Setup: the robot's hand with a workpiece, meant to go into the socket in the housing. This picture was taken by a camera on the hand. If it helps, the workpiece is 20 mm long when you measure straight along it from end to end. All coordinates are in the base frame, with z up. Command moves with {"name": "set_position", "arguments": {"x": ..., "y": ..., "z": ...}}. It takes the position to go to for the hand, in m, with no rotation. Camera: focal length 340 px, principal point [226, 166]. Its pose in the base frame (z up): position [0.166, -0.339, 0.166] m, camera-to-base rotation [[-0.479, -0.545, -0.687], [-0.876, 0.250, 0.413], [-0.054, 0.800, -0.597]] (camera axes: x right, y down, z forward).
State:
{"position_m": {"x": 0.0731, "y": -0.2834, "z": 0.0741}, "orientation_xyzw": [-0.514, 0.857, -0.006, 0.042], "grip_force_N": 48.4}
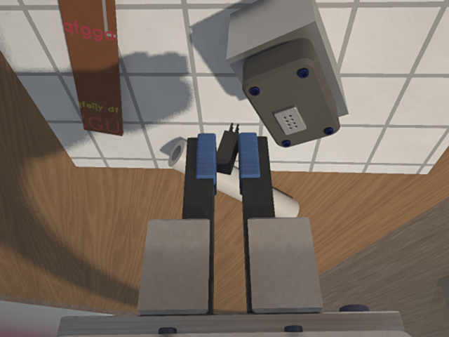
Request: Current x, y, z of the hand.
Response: {"x": 0.0731, "y": -0.2834, "z": 0.0741}

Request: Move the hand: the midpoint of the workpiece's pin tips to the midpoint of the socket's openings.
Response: {"name": "set_position", "arguments": {"x": 0.0566, "y": -0.3028, "z": 0.0632}}

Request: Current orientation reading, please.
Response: [-0.514, 0.857, -0.006, 0.042]
